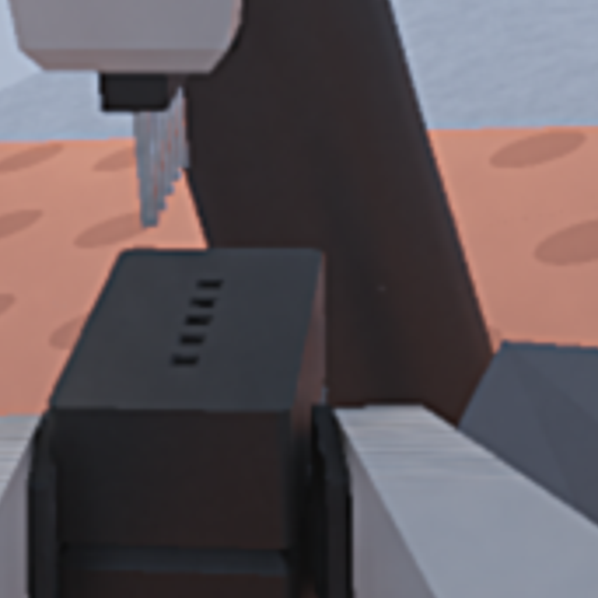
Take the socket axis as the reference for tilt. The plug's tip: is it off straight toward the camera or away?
Toward, by 1.7°.
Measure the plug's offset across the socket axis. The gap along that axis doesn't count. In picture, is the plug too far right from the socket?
No
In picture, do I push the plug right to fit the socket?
Yes
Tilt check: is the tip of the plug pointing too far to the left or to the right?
right
